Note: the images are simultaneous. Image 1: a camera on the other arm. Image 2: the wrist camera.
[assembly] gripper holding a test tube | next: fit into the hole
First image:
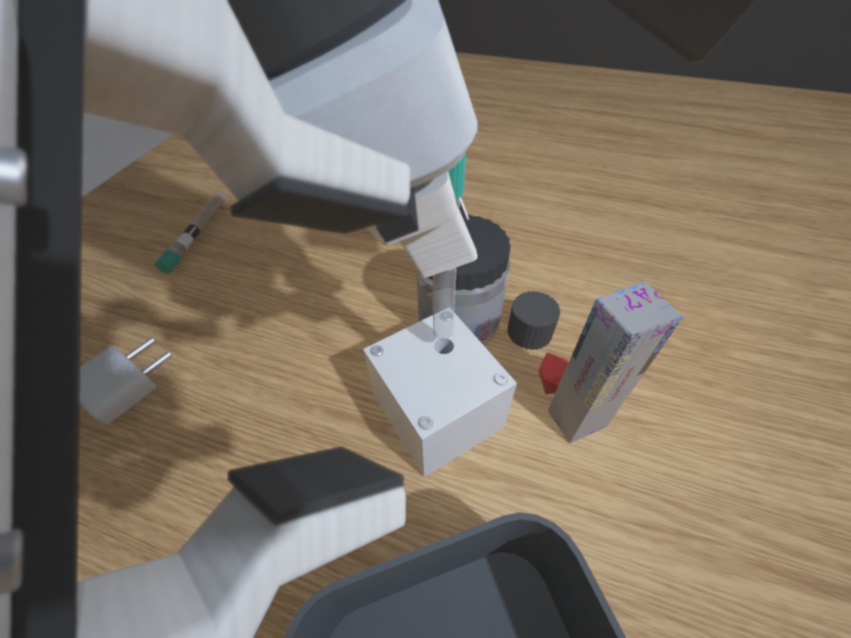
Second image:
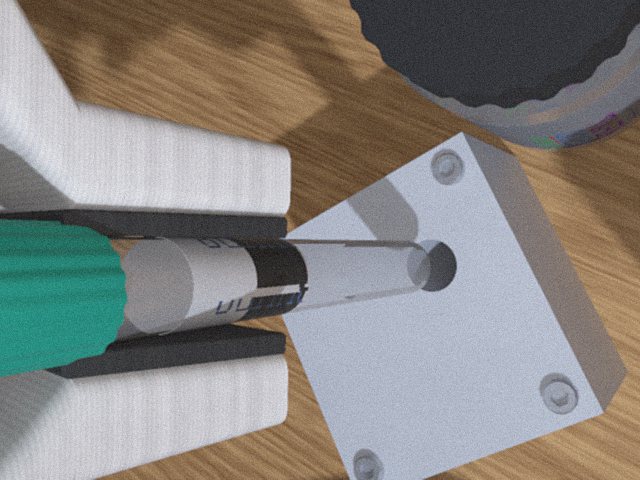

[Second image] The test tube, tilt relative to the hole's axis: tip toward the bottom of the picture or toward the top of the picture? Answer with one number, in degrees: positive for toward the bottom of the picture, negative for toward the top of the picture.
0
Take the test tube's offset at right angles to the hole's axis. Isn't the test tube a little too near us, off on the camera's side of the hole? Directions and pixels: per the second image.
No
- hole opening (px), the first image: [444, 346]
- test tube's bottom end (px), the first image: [442, 332]
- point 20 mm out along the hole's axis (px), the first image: [444, 321]
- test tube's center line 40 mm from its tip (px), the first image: [444, 275]
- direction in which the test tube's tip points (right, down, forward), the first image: [0.02, 0.64, 0.77]
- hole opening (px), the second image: [431, 265]
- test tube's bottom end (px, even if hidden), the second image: [407, 266]
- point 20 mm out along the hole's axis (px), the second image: [394, 268]
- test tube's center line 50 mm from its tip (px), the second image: [266, 277]
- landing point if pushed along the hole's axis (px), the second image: [428, 265]
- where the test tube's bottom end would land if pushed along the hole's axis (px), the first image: [442, 346]
